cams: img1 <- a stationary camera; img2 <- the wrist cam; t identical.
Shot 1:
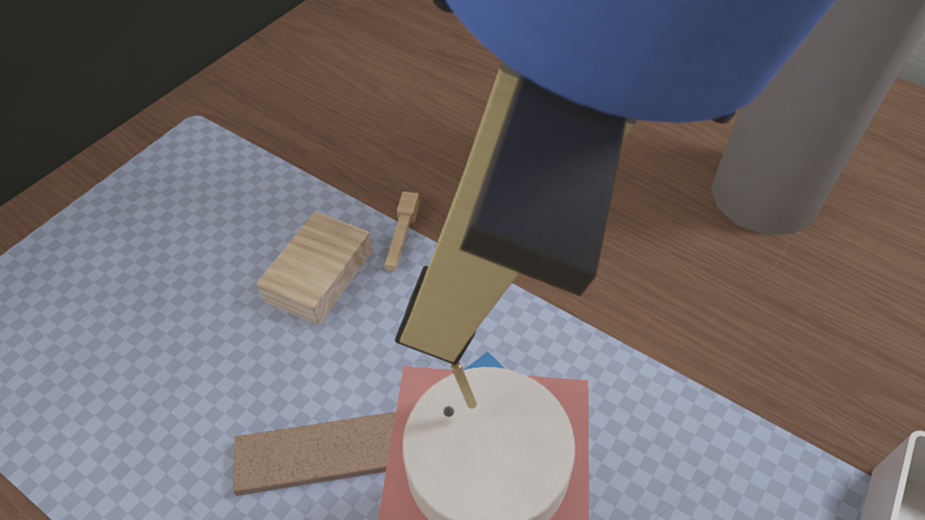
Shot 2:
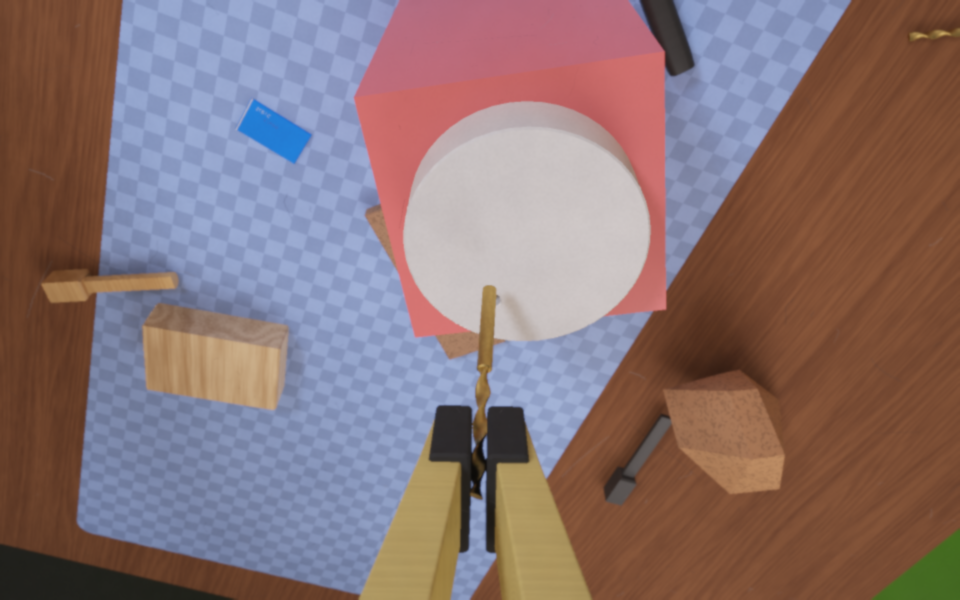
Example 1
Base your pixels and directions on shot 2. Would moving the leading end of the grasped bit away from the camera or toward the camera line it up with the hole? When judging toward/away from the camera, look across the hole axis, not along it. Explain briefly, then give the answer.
Shot 2: leading end at [489, 288], hole at [492, 300]
Shot 1: leading end at [472, 404], hole at [448, 411]
Let g be the gap along the axis, d the offset away from shot 2's camera, and s the offset to the right in shot 2
s ≈ -0.8 mm
In shot 2 it looks -2.8 mm out along the axis: 0.57 g + 0.82 d = -2.8
In shot 1 it looks 8.2 mm across the axis (right is positive): -0.95 d - 0.31 s = 8.2
Solving: g = 7.1 mm, d = -8.4 mm
Answer: Away

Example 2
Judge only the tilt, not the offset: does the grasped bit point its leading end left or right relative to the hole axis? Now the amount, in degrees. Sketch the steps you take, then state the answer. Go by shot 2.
Leading end at [489, 288]
50 mm back along its center line: [476, 485]
If it were straight, that would be at [489, 446]
The difference has a component of 12.9 px left
At about 5.5 px/mm, that's 12.9 / 5.5 = 2.3 mm
Its back end leans asin(2.3 / 50) = 3° that way, so its leading end points right
Answer: 3° right

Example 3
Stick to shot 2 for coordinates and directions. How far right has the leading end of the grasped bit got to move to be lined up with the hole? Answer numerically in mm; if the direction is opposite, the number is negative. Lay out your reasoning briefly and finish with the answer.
Leading end at [489, 288], hole at [492, 300]
Gap along the axis ≈ 7.1 mm
Pushed straight in, it lands at [489, 272]
Its miss has a component of 3.2 px left
Scale that way ≈ 4.07 px/mm
Offset = 3.2 / 4.07 = 0.8 mm
Answer: 0.8

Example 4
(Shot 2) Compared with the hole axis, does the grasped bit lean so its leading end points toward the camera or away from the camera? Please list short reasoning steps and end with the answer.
Leading end at [489, 288]
50 mm back along its center line: [476, 485]
If it were straight, that would be at [489, 446]
The difference has a component of 44.8 px away from the camera
At about 3.79 px/mm, that's 44.8 / 3.79 = 11.8 mm
Its back end leans asin(11.8 / 50) = 14° that way, so its leading end points toward the camera
Answer: Toward
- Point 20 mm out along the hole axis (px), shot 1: [446, 383]
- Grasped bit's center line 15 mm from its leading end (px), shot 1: [461, 380]
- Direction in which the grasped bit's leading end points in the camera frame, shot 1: [0.24, 0.67, 0.70]
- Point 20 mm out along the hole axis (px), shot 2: [493, 351]
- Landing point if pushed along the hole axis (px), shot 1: [472, 414]

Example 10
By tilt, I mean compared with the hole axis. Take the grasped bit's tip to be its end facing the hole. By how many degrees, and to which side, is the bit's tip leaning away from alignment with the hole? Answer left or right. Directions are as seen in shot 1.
12 degrees, right

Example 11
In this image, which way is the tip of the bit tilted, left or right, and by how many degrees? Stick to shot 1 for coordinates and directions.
Right, 12 degrees
